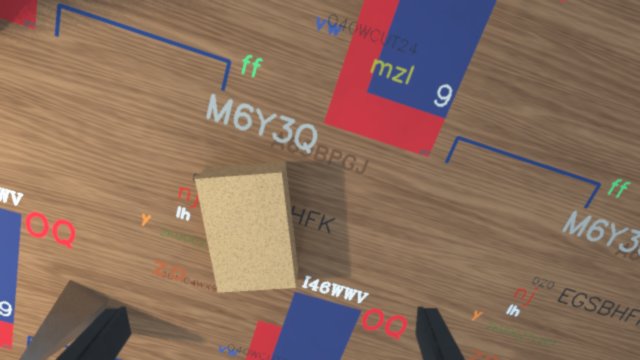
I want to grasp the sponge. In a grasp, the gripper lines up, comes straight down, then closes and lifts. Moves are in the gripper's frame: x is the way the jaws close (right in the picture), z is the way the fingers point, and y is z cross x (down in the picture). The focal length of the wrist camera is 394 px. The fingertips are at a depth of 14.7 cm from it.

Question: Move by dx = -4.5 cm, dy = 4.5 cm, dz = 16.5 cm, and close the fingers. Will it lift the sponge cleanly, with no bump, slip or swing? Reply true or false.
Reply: true
